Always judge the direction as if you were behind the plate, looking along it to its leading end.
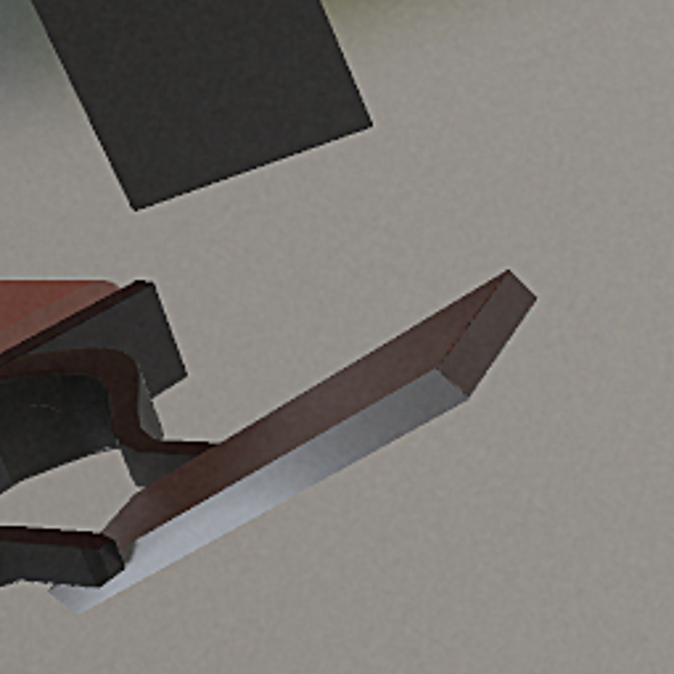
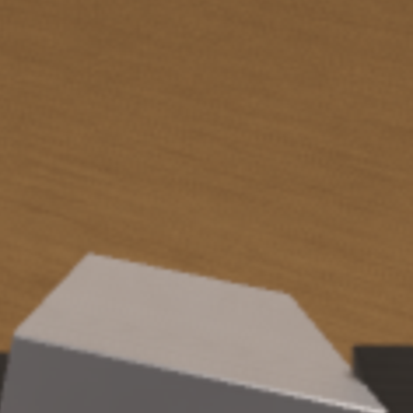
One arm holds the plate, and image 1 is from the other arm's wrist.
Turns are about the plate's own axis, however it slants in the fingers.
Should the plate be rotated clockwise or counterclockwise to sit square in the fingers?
counterclockwise
